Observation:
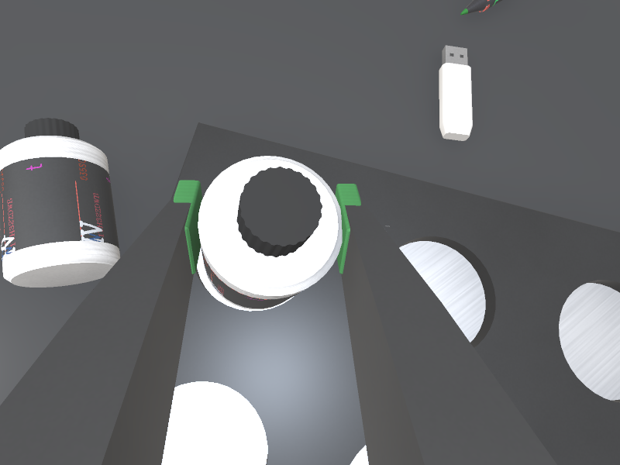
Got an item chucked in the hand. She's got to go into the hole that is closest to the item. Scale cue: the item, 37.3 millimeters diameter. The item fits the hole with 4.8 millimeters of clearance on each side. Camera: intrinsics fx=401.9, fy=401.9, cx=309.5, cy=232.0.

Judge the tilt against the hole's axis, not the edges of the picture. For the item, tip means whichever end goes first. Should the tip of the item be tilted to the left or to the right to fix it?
The tip should be tilted to the right.
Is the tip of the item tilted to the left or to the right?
The tip is tilted to the left.
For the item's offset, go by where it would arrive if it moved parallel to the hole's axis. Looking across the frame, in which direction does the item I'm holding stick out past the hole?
To the right.
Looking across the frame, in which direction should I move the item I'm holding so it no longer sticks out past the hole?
To the left.
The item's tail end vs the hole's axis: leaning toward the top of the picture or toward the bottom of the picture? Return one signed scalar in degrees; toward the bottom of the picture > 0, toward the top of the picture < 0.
0
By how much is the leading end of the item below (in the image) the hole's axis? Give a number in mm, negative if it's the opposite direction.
4.9
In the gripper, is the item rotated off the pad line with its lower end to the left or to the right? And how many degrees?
left, 7°
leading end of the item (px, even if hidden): (256, 258)
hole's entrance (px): (255, 248)
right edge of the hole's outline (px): (315, 250)
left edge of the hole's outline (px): (192, 247)
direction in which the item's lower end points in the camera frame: [-0.22, 0.25, 0.94]
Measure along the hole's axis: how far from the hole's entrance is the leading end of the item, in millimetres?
Unclear from nearly end-on: about 0 to 9 mm. A look from the side would help.
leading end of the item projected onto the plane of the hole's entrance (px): (257, 261)
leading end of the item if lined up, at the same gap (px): (254, 245)
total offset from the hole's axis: 5.0 mm
